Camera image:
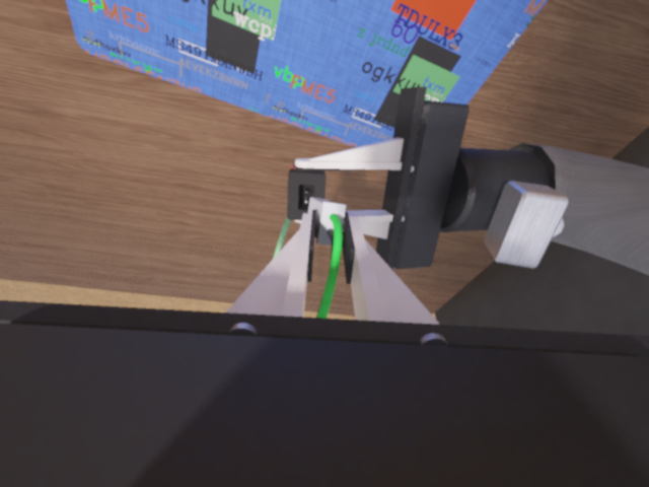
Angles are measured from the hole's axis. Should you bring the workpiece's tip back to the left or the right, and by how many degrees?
The right, 10°

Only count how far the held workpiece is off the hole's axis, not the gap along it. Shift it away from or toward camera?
Away

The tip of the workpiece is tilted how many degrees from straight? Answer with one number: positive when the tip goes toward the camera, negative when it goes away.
-9°

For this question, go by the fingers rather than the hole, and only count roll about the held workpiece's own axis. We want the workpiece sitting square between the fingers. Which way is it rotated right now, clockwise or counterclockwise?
Right now it's rotated clockwise, by 5°.

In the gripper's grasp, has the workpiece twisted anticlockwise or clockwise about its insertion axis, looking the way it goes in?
Clockwise

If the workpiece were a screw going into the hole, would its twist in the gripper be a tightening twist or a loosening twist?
It would be a tightening twist of 5 degrees.

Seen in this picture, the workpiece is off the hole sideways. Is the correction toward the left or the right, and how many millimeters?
Toward the left, 5 mm

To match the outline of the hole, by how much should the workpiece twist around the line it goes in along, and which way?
Anticlockwise, 6°.
